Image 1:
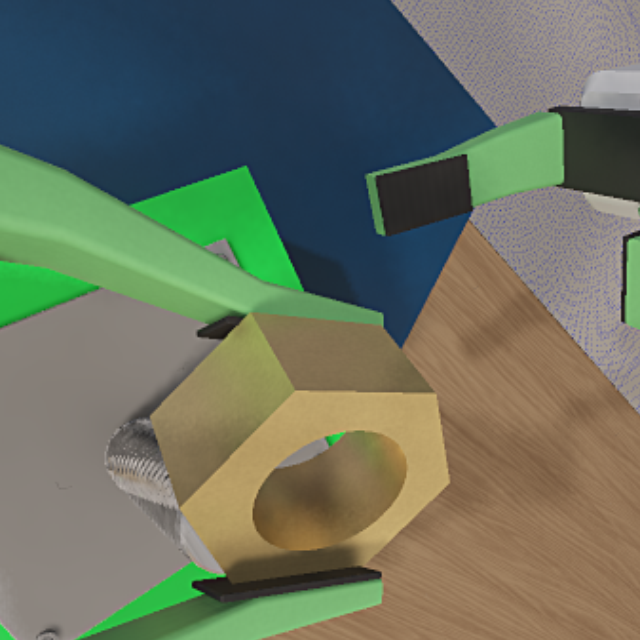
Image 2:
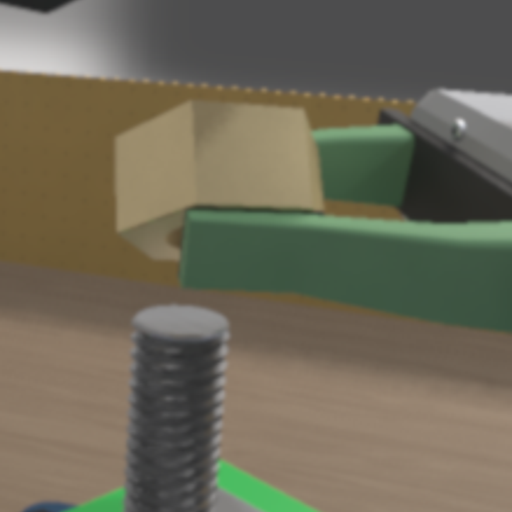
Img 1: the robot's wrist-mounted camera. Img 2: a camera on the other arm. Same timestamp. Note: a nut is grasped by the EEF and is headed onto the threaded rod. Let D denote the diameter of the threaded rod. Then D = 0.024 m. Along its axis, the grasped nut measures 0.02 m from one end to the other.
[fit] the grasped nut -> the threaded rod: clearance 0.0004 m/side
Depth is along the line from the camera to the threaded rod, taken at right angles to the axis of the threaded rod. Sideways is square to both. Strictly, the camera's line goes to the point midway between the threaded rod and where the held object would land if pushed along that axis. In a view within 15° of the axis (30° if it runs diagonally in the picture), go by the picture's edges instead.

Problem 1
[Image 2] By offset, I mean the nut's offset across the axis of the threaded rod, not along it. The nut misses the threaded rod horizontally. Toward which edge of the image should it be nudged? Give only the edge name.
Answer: left
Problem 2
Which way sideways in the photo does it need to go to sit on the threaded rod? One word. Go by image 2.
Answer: left
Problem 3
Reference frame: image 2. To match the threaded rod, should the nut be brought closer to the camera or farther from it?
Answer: Farther
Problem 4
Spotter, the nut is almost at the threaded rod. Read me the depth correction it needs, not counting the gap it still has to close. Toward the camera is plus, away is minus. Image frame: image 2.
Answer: -25.6 mm
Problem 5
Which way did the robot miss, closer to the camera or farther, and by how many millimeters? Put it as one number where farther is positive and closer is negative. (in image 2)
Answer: -25.6 mm
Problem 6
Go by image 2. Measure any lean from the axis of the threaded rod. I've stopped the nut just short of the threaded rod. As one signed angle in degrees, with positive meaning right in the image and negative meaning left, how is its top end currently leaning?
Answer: -6.5°
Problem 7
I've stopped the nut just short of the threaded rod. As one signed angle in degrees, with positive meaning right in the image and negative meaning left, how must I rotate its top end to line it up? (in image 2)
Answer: 6.5°
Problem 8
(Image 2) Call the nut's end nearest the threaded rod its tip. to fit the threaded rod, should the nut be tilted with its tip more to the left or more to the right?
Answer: left
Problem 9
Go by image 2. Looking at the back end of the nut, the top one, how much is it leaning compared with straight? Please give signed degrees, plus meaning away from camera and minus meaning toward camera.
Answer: +28.2°
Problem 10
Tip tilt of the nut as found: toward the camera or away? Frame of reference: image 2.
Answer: As found, the tip is tilted 28.2° toward the camera.
